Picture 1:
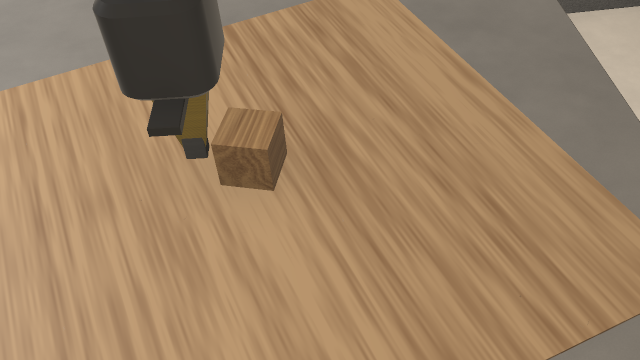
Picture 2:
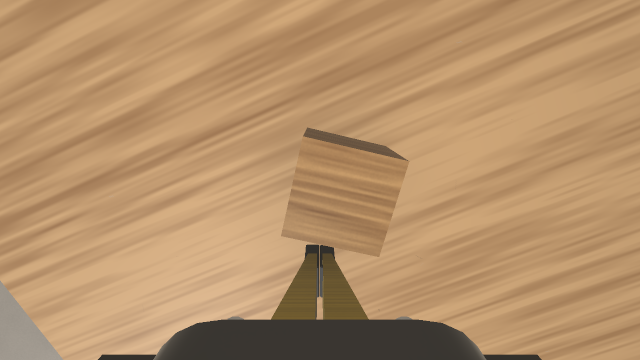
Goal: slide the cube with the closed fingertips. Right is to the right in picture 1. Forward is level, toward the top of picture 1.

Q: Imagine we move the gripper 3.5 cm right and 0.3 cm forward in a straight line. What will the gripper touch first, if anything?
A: The cube
